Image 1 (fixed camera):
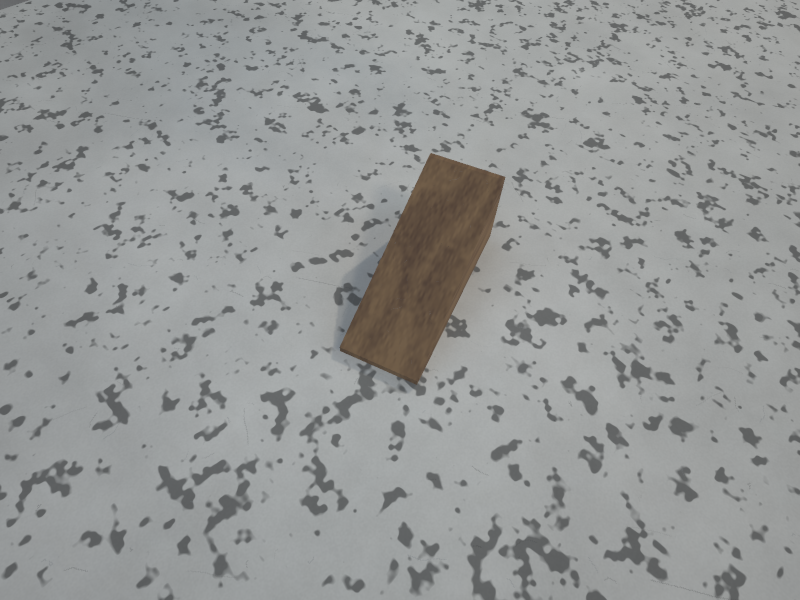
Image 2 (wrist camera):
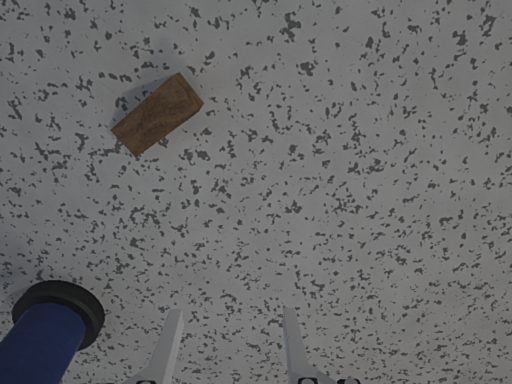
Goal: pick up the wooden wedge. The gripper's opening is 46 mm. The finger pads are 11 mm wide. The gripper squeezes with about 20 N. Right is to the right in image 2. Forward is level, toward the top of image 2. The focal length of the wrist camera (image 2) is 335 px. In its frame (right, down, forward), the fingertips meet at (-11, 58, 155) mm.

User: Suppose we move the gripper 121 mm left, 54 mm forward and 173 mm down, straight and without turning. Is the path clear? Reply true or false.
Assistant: false

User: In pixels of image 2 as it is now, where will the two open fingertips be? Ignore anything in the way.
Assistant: (72, 116) and (126, 116)

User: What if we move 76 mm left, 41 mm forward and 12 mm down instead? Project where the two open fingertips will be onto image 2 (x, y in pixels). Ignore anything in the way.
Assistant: (5, 228) and (111, 227)

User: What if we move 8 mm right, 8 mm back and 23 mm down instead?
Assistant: (207, 295) and (293, 294)

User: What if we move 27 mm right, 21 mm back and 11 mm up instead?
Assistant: (241, 369) and (341, 368)

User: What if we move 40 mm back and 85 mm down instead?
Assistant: (209, 269) and (271, 269)

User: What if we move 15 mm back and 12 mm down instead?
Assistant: (190, 320) and (279, 319)

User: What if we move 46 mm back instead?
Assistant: (191, 383) and (279, 381)
